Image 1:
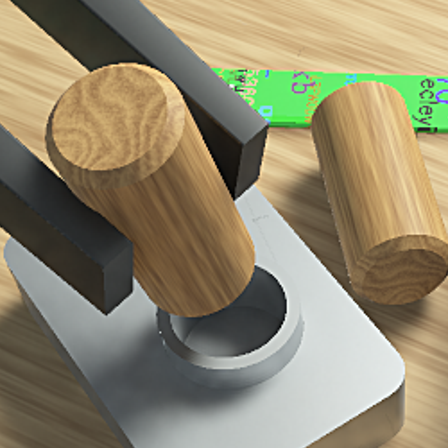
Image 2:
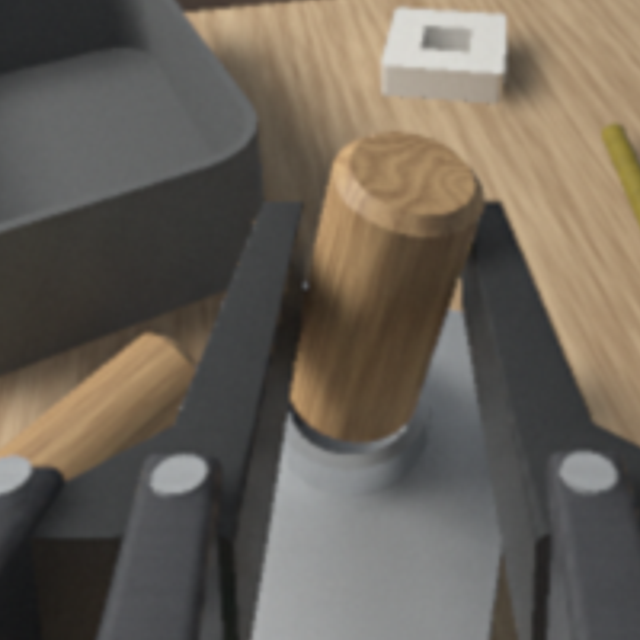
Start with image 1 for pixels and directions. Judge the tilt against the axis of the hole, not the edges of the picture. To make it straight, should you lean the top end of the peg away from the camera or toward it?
away
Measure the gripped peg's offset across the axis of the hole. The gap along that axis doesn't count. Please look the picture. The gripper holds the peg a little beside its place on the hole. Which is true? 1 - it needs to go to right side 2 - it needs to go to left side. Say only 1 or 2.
1
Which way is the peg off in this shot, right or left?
It's off to the left.
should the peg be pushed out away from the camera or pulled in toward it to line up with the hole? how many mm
pulled in toward the camera, 4 mm
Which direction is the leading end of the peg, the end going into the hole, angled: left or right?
right
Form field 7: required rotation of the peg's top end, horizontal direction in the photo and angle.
Right, 9.4°
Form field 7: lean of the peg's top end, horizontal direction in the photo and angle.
Left, 9.4°
